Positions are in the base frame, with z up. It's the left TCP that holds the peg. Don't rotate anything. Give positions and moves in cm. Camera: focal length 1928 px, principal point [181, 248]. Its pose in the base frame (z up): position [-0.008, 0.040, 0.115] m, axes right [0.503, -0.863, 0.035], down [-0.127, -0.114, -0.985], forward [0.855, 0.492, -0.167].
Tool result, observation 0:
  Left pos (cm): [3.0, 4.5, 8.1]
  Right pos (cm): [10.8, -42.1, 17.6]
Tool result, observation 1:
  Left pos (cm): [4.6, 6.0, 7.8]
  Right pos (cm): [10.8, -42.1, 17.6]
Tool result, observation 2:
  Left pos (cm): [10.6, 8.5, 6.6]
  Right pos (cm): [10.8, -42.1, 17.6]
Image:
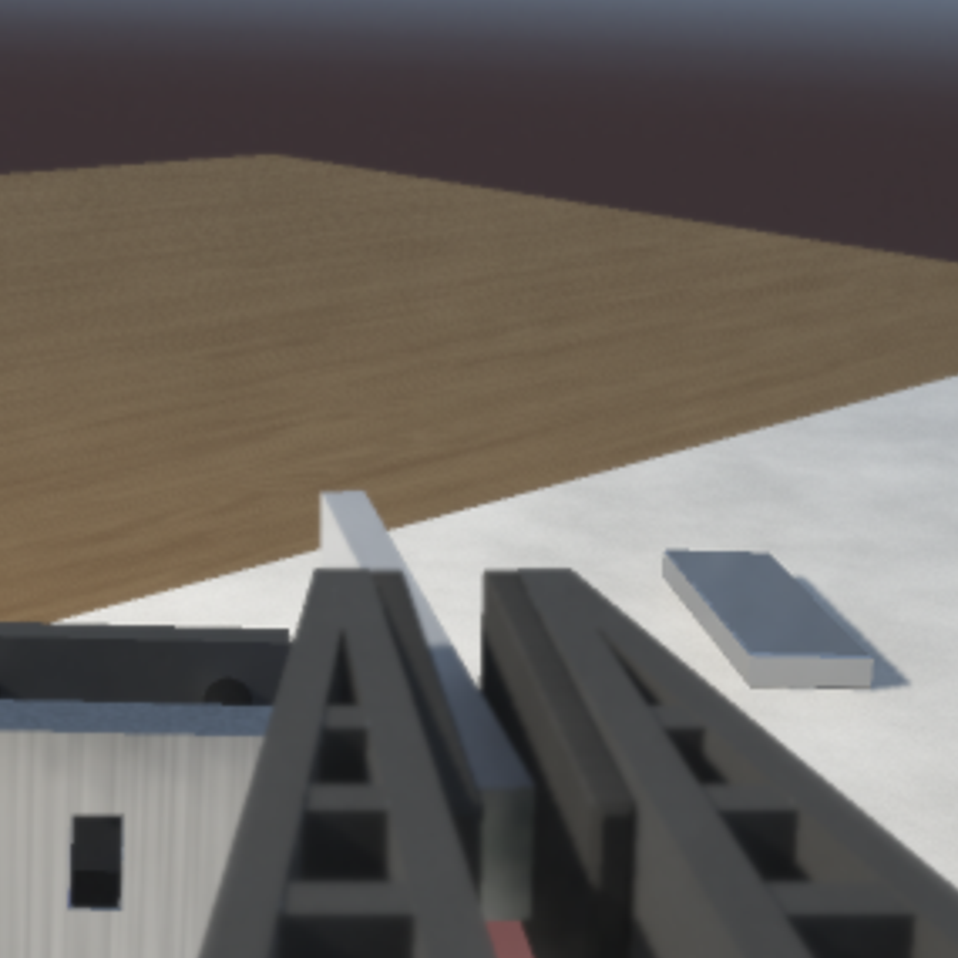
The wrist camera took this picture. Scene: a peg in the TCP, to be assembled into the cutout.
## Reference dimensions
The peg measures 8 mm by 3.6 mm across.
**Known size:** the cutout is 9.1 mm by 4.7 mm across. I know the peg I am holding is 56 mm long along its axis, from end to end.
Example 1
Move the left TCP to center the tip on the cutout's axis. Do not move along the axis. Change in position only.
[-1.0, 1.7, -3.6]
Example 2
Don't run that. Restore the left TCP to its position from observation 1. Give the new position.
[4.6, 6.0, 7.8]
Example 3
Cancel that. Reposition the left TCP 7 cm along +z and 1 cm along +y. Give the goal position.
[10.6, 9.5, 13.6]
